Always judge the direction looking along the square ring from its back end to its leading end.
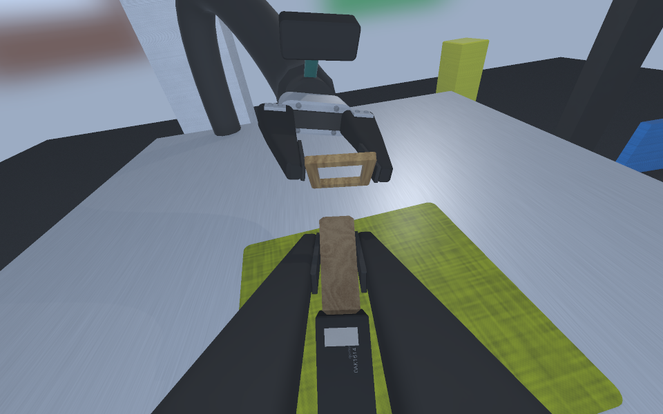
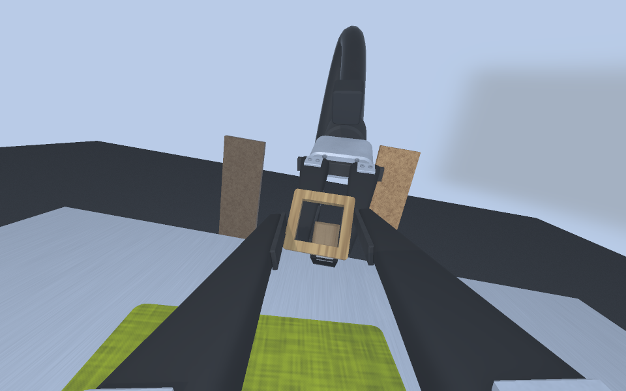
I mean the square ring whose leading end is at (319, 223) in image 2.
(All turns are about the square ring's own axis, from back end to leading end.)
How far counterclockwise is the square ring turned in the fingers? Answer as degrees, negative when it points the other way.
-13
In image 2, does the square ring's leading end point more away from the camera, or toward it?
away
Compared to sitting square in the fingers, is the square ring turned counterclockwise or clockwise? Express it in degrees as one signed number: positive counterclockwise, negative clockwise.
-13
